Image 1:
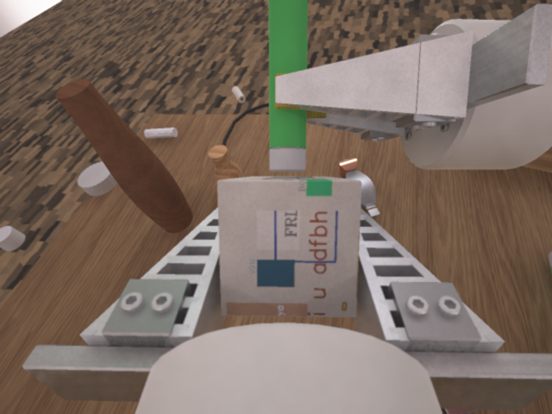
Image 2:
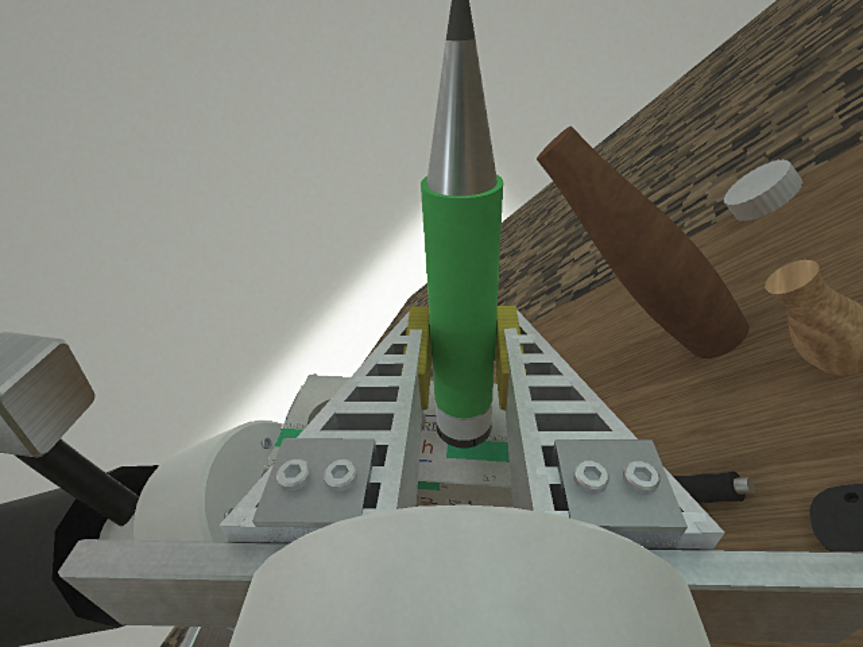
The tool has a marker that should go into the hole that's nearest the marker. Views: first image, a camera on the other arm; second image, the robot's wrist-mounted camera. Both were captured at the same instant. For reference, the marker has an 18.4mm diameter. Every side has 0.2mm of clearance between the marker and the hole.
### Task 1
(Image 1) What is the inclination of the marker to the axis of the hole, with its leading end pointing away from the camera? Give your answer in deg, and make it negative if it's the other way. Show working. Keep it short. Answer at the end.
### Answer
If it were straight, the marker would be seen about 90° from end-on
It's seen about 90° from end-on
Its back end leans 90 - 90 = 0°
Final answer: 0
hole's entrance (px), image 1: (287, 176)
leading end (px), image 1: (287, 171)
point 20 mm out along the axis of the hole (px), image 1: (287, 136)
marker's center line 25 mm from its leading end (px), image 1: (287, 120)
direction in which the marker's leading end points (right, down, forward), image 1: [0.00, 0.99, 0.14]
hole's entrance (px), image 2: (463, 425)
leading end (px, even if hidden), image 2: (463, 420)
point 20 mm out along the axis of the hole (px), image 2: (463, 383)
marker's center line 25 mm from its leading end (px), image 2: (463, 364)
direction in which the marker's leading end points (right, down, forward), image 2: [0.04, 0.78, 0.63]
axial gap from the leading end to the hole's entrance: 2.7 mm
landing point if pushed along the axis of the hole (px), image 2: (463, 425)
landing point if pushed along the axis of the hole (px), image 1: (287, 176)
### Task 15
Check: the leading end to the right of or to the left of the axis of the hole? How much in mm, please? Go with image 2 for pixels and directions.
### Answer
0.0 mm
